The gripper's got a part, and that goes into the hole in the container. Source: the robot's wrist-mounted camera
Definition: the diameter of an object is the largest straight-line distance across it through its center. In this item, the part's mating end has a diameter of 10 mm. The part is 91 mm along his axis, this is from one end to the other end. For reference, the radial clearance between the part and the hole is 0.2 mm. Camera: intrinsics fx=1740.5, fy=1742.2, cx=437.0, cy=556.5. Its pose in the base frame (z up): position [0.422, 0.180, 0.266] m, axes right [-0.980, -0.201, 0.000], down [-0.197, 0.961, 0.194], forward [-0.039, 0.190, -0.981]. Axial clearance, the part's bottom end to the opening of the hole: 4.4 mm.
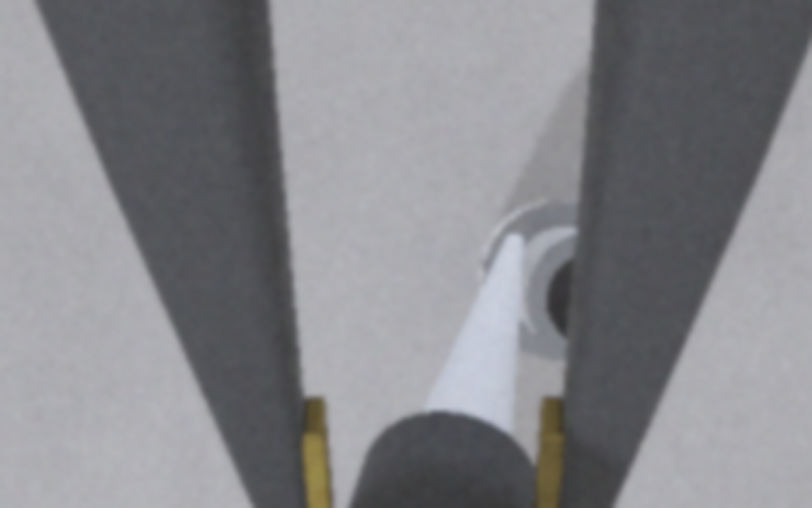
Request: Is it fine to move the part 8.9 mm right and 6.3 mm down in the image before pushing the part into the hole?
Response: No. Tilt the part's tail end 9° right and 27° up in the image, pivoting on its tip. Then make that move, and push it straight in.
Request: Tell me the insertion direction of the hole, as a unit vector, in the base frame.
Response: [0.00, 0.00, -1.00]
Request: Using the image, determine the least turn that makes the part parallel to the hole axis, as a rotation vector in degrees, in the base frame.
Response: [29, -4, 0]
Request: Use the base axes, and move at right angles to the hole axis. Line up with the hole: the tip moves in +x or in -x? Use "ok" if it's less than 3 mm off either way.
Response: -x
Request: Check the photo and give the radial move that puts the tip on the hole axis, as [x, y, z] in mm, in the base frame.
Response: [-10.0, 4.4, 0.0]
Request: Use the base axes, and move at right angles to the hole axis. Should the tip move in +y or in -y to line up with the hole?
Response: +y
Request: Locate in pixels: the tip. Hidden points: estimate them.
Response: x=514, y=242
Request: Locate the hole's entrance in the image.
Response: x=593, y=299
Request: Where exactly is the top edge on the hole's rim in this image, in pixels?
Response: x=594, y=251
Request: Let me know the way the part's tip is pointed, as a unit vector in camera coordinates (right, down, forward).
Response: [0.16, -0.62, 0.77]
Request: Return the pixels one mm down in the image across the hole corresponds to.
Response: 9.2
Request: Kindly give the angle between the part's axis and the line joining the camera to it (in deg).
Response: 29°
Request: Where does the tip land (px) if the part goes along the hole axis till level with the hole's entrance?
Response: x=513, y=241
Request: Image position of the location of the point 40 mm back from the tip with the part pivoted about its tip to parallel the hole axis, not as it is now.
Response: x=535, y=250
